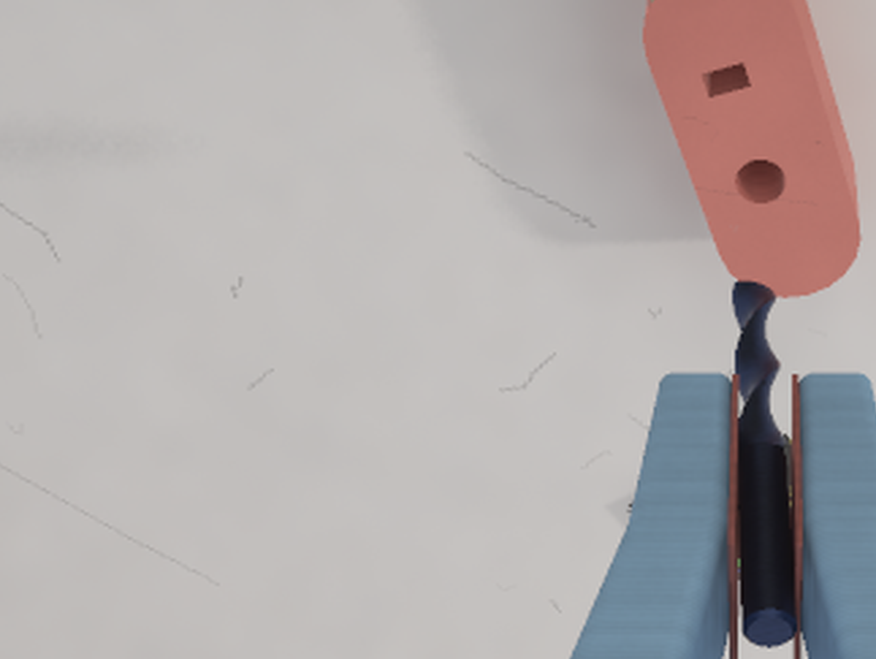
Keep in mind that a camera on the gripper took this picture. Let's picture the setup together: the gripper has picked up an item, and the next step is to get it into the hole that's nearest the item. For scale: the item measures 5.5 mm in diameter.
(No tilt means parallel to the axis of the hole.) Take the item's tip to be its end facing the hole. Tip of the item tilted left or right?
Left
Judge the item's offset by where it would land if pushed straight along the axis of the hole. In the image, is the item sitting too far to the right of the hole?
No
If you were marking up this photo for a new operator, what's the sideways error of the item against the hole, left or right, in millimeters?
Left, 0.7 mm
